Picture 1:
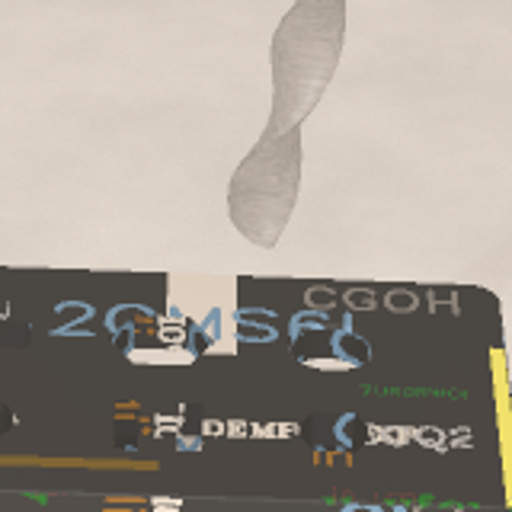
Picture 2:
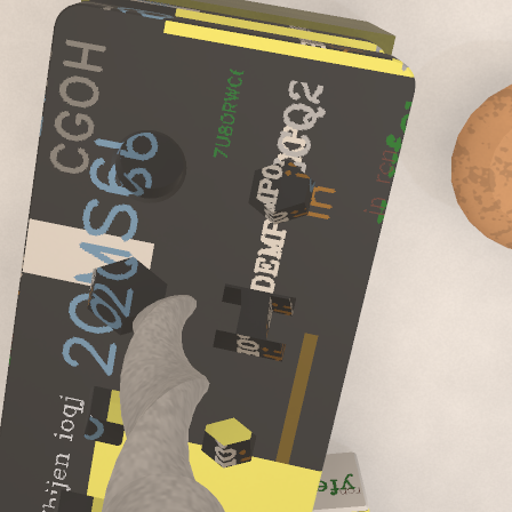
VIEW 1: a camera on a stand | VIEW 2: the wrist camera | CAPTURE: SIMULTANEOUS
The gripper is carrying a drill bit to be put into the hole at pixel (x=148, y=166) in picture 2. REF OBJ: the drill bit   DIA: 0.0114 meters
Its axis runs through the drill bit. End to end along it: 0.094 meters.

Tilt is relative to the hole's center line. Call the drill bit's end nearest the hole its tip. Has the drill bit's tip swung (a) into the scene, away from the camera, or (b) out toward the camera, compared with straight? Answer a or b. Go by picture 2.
a
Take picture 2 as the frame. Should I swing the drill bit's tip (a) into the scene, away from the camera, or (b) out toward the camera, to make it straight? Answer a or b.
b
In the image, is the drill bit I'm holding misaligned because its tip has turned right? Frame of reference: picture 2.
No
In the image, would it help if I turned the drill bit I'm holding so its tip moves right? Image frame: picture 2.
Yes
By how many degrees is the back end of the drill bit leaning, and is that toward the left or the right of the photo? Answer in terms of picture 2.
3.0°, toward the right.
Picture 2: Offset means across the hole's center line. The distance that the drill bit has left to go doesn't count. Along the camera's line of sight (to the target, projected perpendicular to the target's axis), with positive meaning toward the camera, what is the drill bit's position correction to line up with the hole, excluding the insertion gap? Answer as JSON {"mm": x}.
{"mm": 14}
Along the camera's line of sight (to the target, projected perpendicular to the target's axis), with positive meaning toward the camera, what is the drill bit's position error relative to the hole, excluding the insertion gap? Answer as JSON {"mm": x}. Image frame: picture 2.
{"mm": -14}
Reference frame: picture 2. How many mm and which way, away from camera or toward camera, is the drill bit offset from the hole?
14 mm away from the camera.
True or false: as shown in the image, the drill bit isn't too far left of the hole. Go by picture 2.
True
